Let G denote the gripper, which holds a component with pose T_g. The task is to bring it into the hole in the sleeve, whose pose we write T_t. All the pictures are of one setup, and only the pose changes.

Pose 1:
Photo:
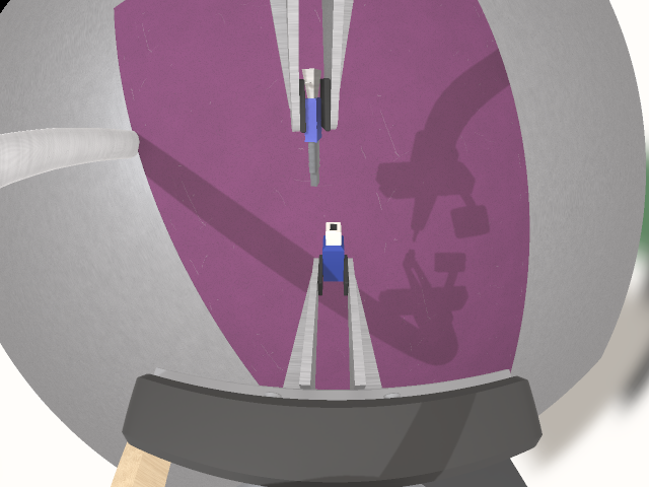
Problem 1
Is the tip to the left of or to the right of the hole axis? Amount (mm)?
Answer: Left, 7 mm
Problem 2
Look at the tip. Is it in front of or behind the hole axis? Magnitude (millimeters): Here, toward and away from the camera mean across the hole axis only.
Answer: In front, 6 mm
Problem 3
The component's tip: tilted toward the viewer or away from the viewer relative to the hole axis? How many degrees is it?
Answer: Toward, 1.6 degrees
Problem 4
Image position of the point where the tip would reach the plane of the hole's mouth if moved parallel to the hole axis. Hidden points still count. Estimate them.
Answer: [317, 235]

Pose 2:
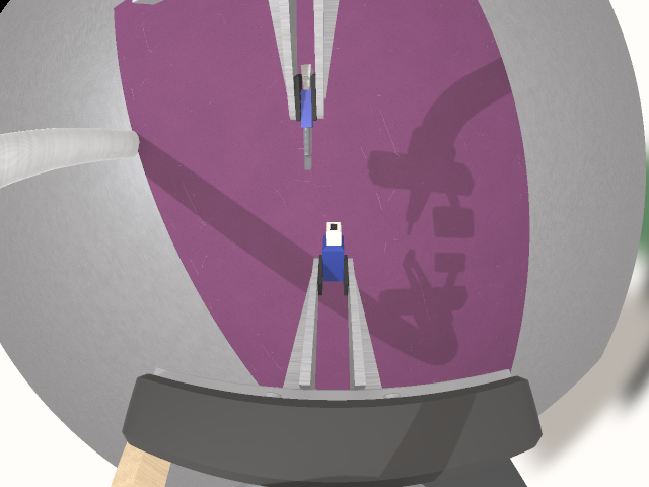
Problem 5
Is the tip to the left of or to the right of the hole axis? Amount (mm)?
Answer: Left, 10 mm
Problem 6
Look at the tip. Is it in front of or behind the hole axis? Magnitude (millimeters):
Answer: Behind, 5 mm
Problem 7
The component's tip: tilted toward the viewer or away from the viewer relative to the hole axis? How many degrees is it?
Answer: Toward, 11.4 degrees
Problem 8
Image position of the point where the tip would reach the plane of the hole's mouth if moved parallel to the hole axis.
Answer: [311, 222]

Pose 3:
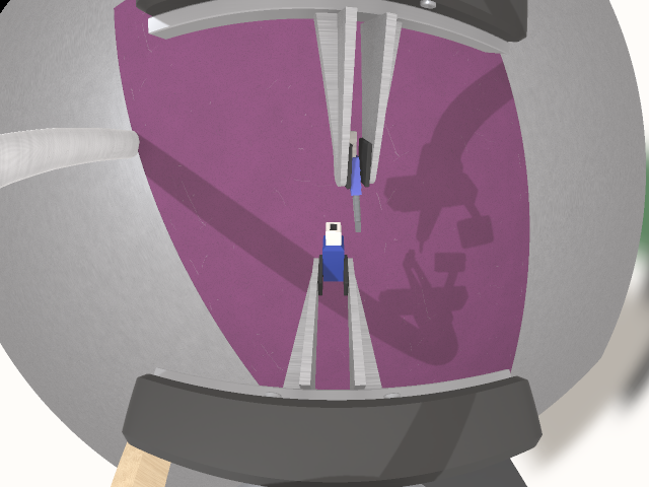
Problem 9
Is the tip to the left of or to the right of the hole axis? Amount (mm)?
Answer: Right, 11 mm
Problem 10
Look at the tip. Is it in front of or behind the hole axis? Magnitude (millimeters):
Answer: In front, 3 mm
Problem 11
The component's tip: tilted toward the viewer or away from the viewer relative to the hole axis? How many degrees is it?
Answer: Toward, 9.4 degrees
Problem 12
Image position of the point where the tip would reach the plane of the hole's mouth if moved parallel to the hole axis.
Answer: [358, 231]

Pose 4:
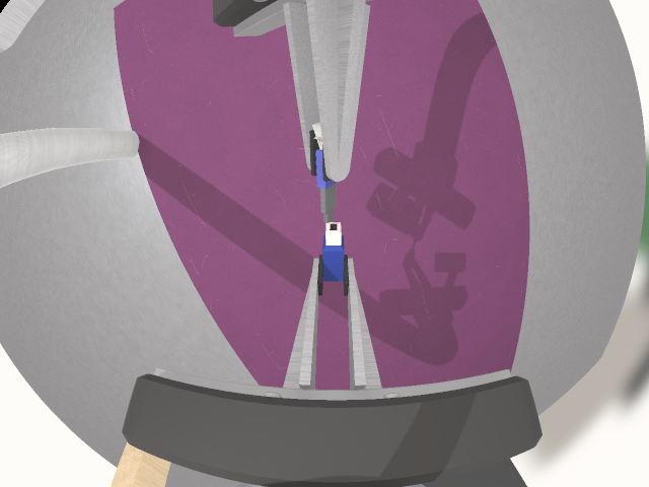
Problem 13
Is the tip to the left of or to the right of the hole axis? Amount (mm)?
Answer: Left, 2 mm
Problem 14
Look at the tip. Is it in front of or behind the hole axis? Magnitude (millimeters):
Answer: In front, 2 mm
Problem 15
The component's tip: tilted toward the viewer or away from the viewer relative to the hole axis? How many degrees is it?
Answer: Away, 1.7 degrees
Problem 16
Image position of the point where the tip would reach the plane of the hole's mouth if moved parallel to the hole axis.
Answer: [328, 229]
